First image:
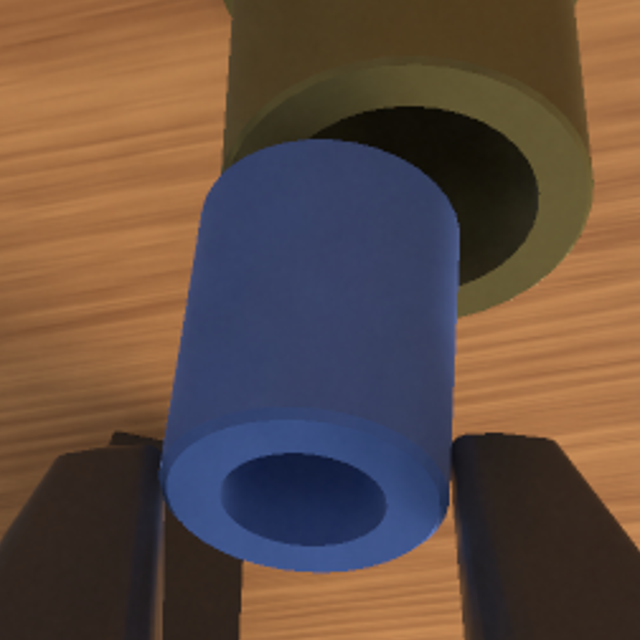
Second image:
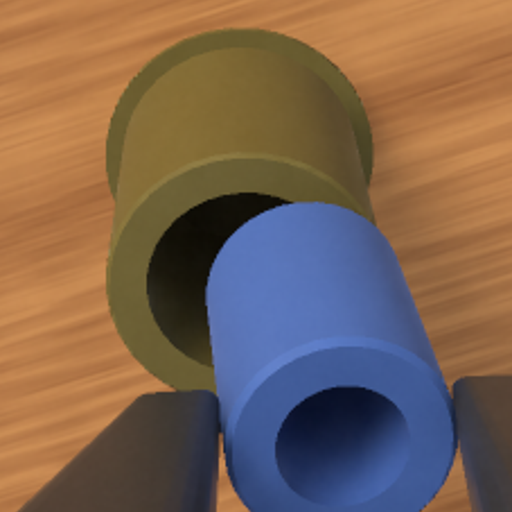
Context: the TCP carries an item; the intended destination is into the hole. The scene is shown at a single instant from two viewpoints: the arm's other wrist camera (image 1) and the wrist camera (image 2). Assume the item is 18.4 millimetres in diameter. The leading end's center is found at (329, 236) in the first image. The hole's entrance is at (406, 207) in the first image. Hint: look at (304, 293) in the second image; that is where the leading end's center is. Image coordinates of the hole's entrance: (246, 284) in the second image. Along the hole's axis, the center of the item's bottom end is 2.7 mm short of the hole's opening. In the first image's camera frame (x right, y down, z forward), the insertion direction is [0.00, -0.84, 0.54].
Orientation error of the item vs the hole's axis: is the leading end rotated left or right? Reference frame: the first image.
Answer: Right
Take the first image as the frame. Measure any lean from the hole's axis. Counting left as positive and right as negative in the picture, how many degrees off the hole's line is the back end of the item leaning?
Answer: 4°
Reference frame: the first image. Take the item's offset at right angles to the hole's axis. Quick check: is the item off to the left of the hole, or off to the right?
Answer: It's off to the left.
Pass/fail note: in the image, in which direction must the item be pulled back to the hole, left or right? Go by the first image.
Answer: Right
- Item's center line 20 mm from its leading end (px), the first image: (306, 466)
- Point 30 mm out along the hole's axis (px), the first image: (413, 563)
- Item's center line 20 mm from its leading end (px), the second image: (337, 425)
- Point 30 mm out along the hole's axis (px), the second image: (256, 496)
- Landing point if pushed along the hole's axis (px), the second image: (302, 278)
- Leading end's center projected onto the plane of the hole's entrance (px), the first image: (330, 208)
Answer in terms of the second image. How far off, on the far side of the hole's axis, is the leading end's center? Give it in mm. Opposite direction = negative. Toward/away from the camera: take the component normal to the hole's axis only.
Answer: -0.1
